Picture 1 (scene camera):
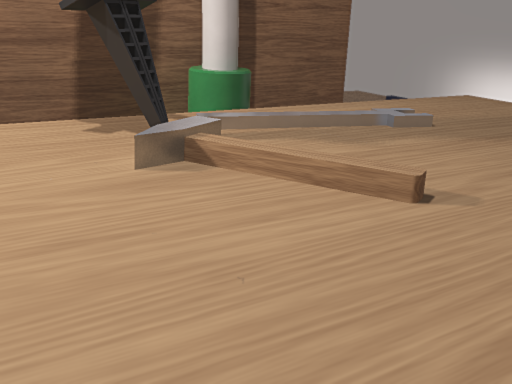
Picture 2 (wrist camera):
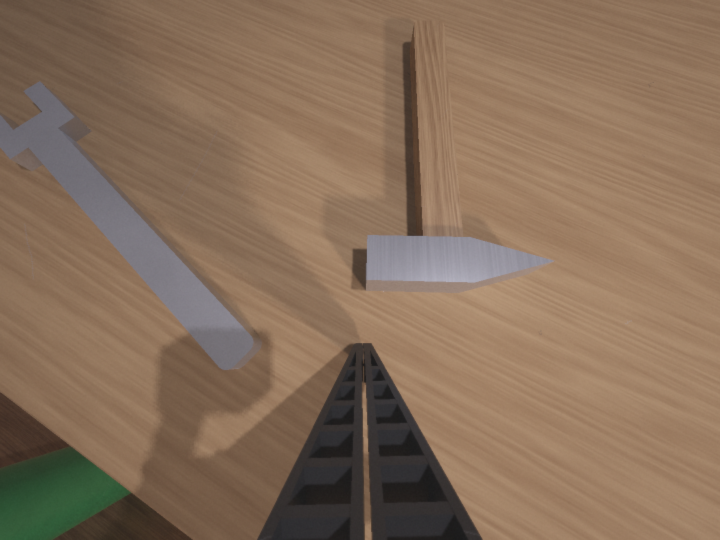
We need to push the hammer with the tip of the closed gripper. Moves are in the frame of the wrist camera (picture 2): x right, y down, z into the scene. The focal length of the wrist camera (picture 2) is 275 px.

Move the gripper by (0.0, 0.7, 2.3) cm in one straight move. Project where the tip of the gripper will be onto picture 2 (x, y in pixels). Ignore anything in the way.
(363, 353)

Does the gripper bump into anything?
Yes.

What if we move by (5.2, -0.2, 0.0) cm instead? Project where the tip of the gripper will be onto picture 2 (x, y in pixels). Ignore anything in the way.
(467, 349)

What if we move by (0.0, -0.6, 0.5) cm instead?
(363, 339)

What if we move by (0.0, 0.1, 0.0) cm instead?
(363, 355)

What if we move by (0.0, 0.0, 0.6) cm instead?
(363, 349)

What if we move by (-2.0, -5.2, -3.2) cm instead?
(311, 242)

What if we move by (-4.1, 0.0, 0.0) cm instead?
(281, 353)
